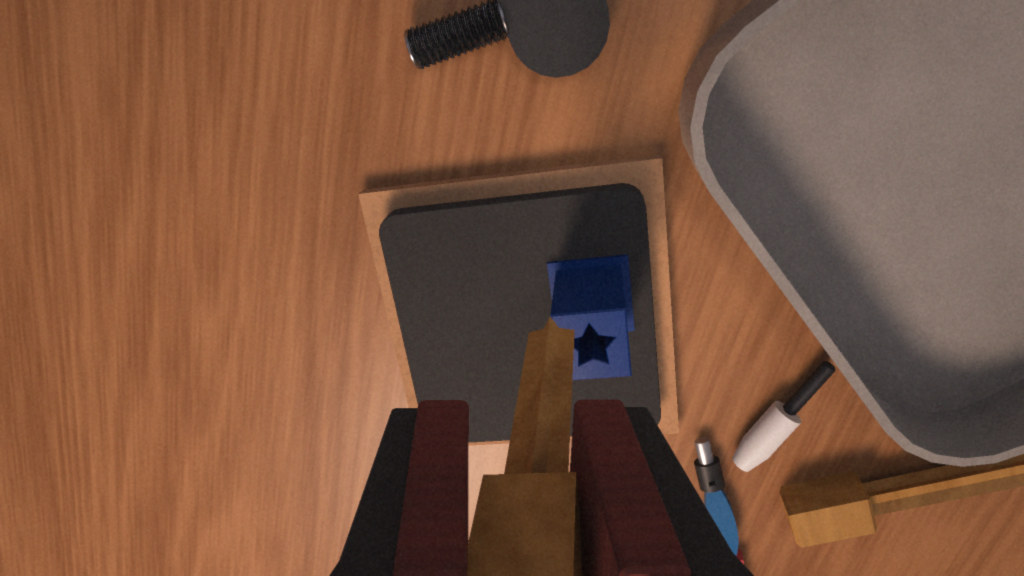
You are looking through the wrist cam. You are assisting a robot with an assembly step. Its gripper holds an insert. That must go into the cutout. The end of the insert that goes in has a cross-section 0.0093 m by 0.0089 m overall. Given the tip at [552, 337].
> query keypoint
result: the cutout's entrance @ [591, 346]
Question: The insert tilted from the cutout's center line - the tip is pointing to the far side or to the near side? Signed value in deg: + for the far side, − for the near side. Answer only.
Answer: 0
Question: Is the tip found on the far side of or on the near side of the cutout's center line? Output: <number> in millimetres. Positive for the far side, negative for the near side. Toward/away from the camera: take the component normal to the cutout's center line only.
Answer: -7.6
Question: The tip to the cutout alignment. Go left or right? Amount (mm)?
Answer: 8.4 mm right
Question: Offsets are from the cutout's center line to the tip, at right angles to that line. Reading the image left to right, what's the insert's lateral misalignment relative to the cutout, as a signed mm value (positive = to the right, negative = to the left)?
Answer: -8.4 mm
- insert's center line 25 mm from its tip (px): [545, 405]
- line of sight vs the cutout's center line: 28°
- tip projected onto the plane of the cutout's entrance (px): [554, 313]
